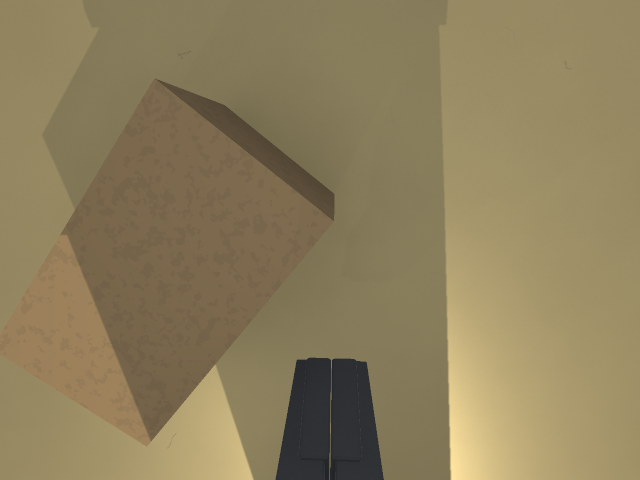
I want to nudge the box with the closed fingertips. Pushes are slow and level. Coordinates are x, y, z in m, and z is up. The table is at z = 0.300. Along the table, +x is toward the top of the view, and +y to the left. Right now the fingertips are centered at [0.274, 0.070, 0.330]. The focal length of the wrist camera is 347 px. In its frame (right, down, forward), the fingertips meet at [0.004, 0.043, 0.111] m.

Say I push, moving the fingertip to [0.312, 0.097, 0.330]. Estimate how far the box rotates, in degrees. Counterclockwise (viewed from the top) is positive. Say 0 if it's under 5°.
22

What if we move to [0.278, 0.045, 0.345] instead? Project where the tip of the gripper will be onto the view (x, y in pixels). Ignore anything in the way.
[420, 396]
